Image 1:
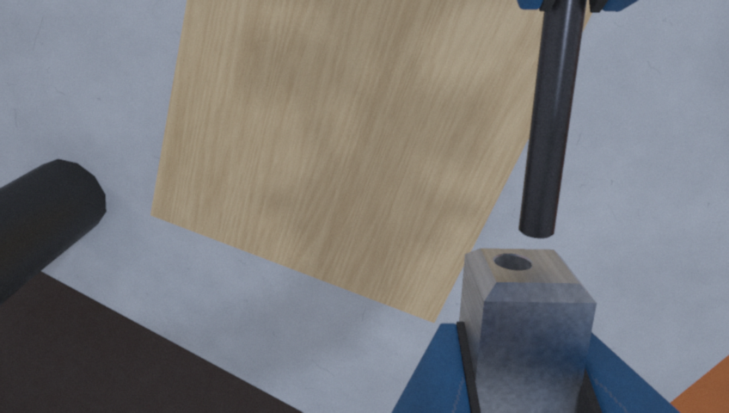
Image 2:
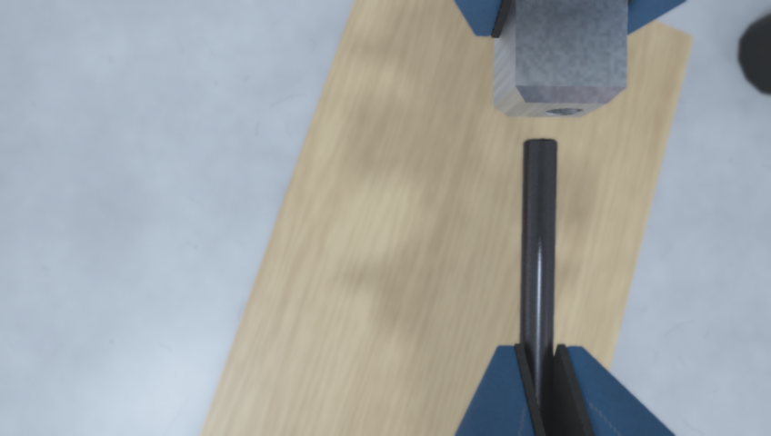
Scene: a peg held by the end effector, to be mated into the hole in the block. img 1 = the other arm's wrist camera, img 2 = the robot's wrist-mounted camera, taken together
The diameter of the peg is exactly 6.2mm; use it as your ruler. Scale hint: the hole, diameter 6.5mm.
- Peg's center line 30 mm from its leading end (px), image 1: (558, 59)
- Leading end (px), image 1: (535, 233)
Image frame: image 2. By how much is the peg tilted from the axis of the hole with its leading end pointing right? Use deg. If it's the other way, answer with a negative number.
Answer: 0.5
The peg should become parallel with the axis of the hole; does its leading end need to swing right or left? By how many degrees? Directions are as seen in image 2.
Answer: Left, 0.5°
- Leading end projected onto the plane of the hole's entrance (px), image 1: (532, 258)
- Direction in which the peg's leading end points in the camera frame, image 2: [0.01, -1.00, -0.02]
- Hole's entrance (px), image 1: (513, 261)
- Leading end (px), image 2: (540, 139)
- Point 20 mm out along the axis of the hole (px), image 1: (526, 152)
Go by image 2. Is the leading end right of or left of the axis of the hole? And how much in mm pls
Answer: Left, 4.2 mm
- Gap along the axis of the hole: 4.9 mm
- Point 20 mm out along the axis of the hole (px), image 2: (563, 221)
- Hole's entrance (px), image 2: (564, 111)
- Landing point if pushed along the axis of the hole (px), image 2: (540, 113)
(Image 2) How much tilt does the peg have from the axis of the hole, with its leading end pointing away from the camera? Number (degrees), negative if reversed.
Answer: -1.3
